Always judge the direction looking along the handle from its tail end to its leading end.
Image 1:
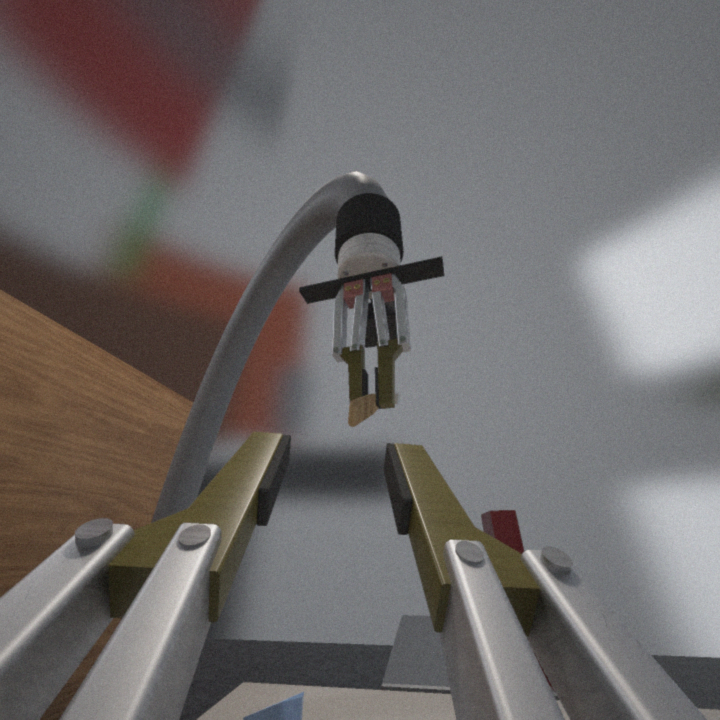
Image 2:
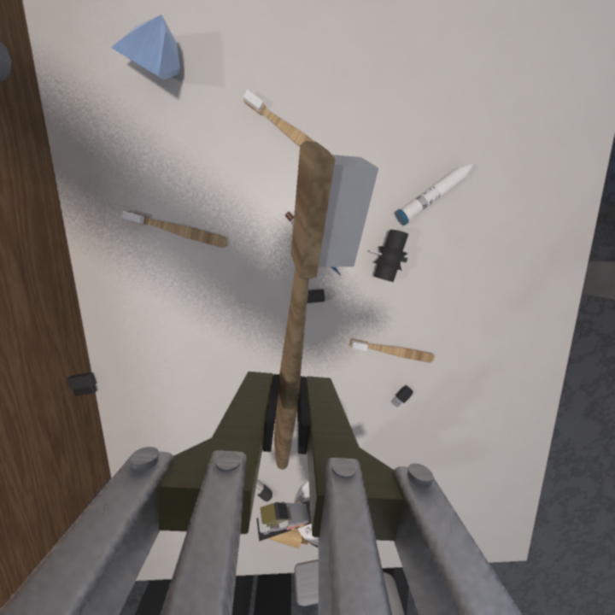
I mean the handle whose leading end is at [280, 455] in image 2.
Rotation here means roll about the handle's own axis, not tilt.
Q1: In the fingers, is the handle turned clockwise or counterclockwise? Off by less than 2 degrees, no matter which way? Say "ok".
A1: counterclockwise

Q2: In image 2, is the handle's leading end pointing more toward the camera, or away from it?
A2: away

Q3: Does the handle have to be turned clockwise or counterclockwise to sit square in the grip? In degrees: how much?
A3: 13 degrees clockwise
